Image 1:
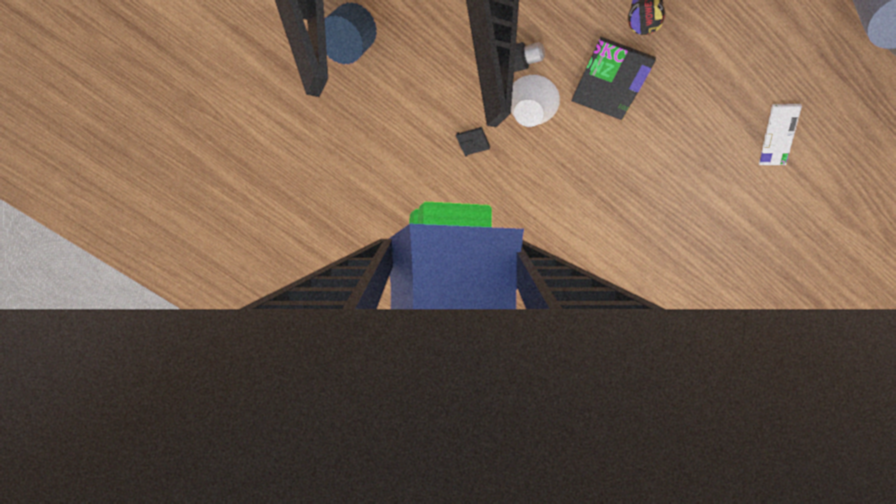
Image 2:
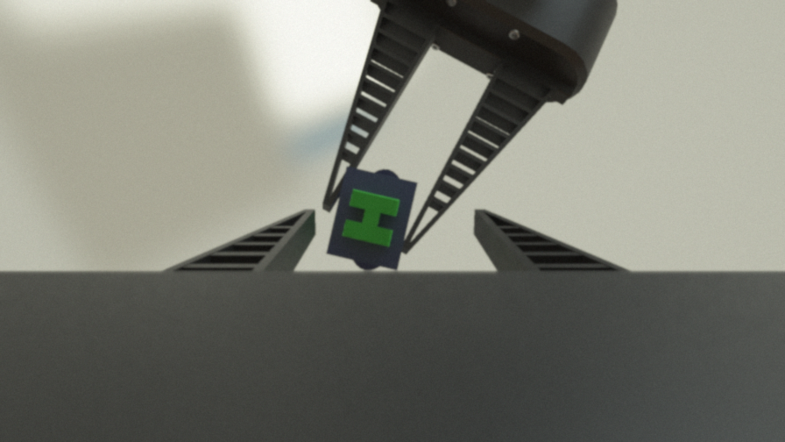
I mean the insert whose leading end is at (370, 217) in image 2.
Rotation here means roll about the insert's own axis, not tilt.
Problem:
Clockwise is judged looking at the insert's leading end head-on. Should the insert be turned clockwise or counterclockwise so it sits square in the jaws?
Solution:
Clockwise
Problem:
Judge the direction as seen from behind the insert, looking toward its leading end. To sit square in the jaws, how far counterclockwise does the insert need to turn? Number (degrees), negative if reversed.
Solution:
15
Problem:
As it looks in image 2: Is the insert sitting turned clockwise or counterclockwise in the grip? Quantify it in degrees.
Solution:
Counterclockwise, 15 degrees
